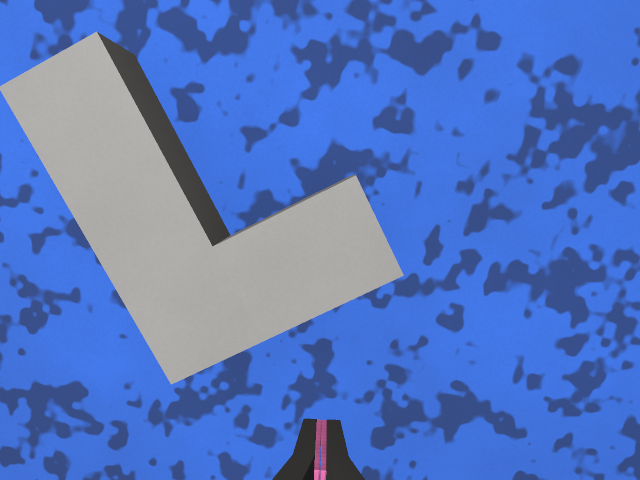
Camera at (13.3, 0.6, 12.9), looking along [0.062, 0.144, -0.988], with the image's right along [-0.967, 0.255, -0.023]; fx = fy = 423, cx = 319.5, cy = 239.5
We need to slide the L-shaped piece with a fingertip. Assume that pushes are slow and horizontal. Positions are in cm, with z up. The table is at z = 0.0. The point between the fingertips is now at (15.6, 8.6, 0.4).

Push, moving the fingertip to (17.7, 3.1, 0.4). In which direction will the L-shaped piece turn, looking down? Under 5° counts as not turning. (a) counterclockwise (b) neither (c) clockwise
c

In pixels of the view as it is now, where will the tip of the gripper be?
(210, 290)

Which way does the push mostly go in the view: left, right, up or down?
up
